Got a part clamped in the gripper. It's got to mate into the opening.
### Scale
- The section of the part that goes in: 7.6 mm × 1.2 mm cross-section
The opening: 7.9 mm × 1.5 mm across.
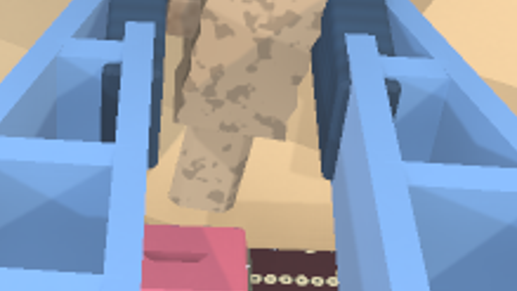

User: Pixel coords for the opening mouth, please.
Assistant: (174, 256)
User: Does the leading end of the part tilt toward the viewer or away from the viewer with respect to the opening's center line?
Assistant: toward
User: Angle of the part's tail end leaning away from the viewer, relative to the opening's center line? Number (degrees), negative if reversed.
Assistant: 6
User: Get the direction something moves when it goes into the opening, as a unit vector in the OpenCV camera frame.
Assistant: [0.03, 0.74, 0.68]
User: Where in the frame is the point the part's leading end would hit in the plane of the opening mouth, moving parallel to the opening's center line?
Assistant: (197, 245)
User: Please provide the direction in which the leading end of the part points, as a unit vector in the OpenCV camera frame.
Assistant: [-0.14, 0.79, 0.60]
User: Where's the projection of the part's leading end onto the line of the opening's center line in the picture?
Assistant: (176, 218)
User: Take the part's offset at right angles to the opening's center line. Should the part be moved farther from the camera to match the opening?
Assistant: No
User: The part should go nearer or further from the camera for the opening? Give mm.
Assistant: Nearer, 2.0 mm.
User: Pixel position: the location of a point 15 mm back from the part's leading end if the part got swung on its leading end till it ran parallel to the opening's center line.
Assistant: (206, 111)
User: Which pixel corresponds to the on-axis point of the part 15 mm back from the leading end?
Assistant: (229, 104)
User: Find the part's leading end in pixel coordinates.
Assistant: (200, 206)
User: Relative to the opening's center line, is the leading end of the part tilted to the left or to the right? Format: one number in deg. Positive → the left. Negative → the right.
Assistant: 9
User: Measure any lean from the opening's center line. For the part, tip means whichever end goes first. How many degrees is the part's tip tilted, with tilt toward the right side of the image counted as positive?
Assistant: -9°
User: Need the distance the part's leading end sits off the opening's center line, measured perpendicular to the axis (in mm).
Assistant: 3.3
